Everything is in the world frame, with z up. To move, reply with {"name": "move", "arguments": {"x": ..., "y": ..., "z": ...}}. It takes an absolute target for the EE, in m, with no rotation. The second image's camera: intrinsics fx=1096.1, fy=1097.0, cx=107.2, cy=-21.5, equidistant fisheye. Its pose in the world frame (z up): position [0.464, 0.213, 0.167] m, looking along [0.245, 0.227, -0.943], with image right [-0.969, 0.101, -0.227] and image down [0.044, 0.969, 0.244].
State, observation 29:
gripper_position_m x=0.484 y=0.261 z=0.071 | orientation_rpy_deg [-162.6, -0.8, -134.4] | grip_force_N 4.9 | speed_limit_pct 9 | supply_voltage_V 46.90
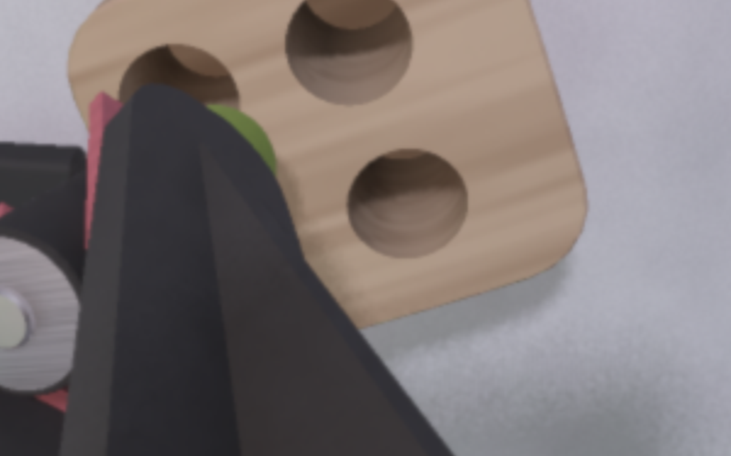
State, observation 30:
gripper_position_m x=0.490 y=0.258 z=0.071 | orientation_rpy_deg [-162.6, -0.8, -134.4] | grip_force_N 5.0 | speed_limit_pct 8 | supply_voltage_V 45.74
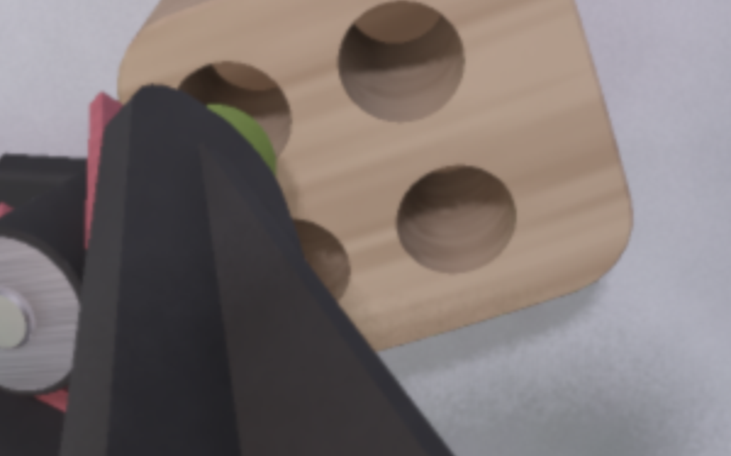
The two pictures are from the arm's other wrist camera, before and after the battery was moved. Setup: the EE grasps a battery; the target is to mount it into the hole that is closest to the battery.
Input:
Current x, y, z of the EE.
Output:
x=0.490 y=0.258 z=0.071
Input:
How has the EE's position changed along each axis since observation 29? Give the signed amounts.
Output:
x=0.006 y=-0.003 z=0.000
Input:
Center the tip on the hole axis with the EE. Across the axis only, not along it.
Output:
{"name": "move", "arguments": {"x": 0.490, "y": 0.258, "z": 0.071}}
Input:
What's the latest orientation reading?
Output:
[-162.6, -0.8, -134.4]
